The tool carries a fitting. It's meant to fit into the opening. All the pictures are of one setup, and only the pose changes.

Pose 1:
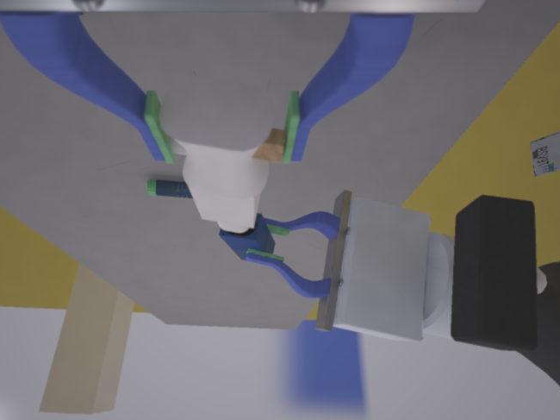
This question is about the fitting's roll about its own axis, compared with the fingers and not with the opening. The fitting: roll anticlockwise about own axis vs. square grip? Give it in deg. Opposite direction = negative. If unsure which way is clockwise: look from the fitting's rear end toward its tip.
-11

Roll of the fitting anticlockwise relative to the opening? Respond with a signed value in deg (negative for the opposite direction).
1

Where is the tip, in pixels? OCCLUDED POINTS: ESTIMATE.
[234, 221]

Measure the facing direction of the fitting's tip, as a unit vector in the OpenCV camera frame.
[-0.01, 0.26, 0.96]

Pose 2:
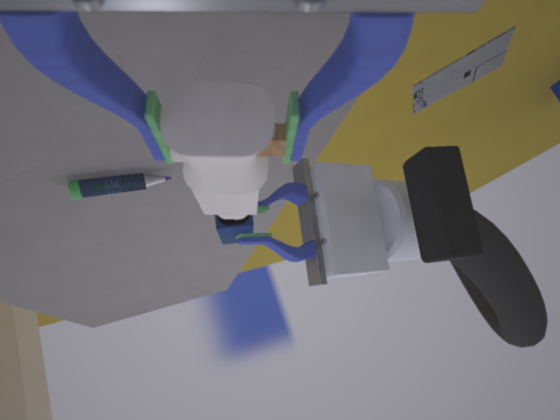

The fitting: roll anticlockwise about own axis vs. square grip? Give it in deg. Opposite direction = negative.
0

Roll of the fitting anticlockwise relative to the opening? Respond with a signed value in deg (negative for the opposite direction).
-7

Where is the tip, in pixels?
[232, 208]

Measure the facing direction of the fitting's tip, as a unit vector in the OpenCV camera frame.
[-0.02, 0.16, 0.99]
